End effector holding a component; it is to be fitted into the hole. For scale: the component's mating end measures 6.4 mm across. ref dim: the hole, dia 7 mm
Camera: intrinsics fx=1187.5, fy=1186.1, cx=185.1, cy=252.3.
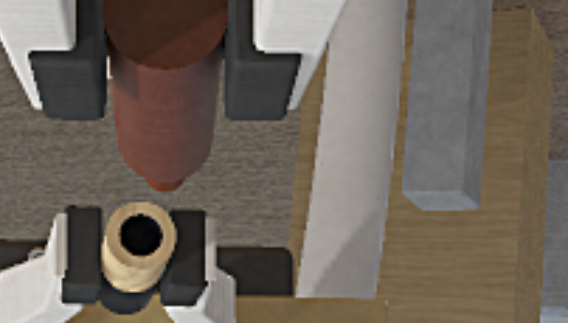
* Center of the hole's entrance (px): [140, 235]
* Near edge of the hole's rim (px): [134, 254]
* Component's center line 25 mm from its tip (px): [165, 112]
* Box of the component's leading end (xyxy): [143, 152, 186, 192]
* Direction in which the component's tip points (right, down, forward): [-0.02, 0.24, 0.97]
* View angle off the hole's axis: 16°
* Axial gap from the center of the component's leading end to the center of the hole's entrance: 22.4 mm
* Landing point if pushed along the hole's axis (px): [151, 214]
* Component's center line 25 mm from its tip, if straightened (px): [185, 110]
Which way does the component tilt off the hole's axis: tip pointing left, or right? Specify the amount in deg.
Right, 5°
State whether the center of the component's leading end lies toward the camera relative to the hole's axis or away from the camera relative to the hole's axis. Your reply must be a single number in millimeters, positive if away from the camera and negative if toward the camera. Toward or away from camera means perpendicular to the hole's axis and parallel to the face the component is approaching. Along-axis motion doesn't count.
3.9
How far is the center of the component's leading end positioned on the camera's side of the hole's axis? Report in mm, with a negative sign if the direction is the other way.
-3.9
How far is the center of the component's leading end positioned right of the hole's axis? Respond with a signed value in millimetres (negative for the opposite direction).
0.6
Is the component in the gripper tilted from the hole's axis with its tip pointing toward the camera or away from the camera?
Away
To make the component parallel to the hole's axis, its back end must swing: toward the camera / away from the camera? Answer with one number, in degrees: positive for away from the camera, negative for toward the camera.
2
